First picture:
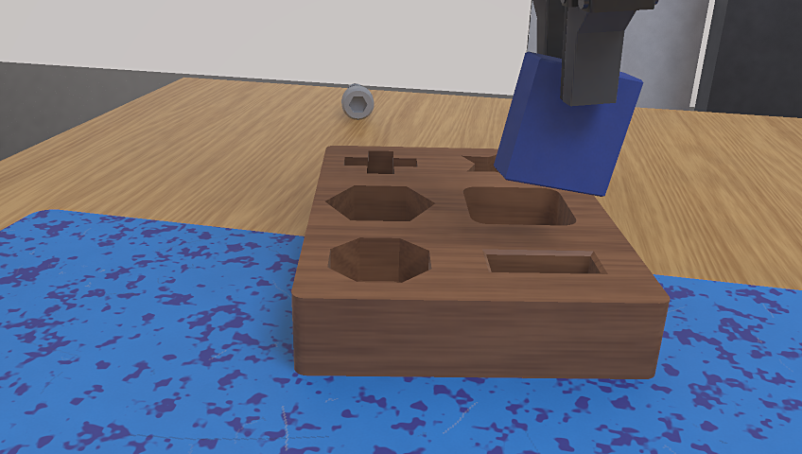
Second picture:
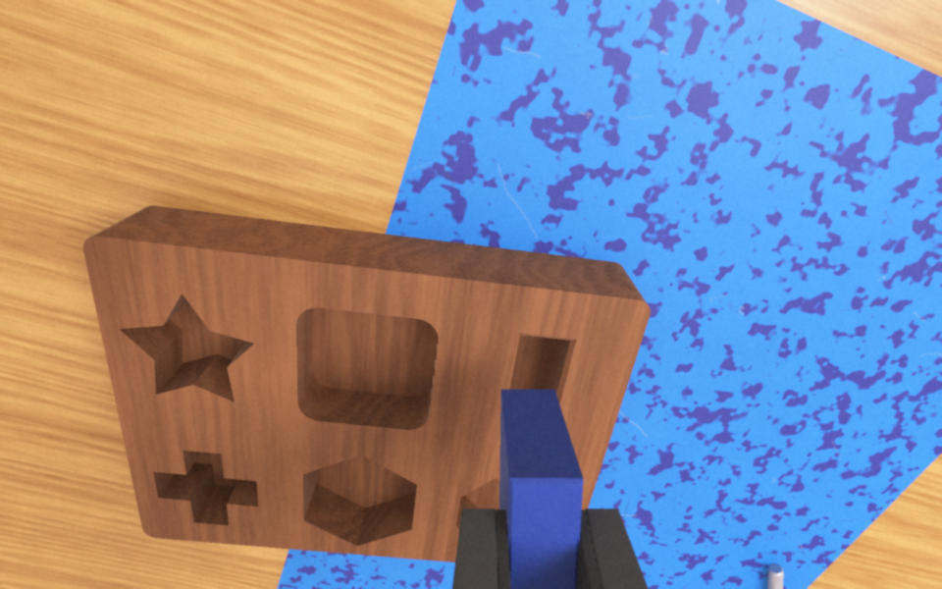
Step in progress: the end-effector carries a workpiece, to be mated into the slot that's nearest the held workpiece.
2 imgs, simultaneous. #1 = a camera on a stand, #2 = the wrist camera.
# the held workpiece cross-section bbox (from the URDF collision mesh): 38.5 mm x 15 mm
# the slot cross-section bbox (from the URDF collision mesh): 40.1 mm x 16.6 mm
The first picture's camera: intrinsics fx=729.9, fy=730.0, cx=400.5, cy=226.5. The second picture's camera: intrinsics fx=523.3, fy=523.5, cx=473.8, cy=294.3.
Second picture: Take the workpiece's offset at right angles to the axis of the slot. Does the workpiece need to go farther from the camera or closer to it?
Farther from the camera, by 1.7 mm.
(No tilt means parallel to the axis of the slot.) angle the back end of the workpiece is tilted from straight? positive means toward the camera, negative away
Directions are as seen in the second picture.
+11°
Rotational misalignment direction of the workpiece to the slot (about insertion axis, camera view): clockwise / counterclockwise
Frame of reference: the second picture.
counterclockwise
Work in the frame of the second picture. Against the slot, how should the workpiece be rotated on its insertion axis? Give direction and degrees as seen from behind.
Clockwise 8°
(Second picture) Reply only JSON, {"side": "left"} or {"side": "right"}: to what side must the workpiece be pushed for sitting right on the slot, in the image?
{"side": "right"}
